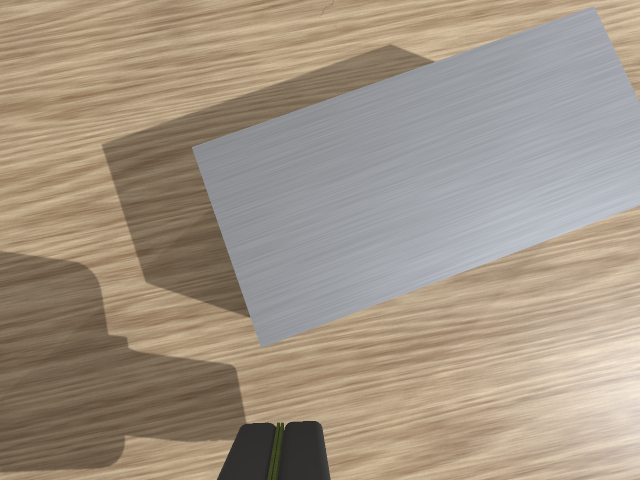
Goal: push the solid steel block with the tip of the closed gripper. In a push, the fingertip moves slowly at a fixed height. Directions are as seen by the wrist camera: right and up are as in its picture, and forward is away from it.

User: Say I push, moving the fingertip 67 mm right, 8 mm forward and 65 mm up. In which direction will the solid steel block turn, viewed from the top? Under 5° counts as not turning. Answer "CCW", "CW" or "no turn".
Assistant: CCW

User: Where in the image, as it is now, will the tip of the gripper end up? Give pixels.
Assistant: (542, 196)
